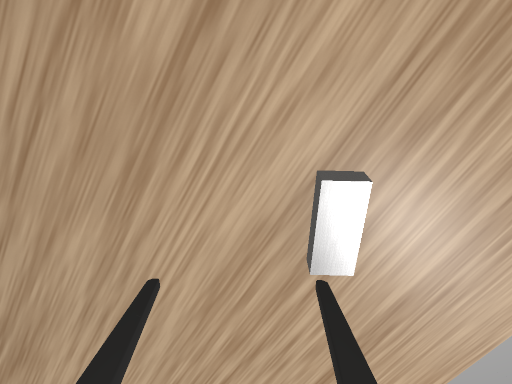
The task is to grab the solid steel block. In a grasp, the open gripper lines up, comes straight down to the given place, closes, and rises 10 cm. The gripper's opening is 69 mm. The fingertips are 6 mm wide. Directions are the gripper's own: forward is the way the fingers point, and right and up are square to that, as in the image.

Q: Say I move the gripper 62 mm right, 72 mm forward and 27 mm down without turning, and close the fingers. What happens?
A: It's held firmly, and lifts cleanly.

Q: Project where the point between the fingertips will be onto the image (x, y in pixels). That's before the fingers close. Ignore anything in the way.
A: (334, 241)

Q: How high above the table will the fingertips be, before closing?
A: 5 mm

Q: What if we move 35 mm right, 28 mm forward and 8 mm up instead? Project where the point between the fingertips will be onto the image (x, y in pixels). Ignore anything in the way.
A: (309, 234)

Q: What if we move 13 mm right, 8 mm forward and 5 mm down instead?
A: (267, 280)

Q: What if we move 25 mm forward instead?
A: (240, 250)

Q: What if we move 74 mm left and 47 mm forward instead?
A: (115, 226)
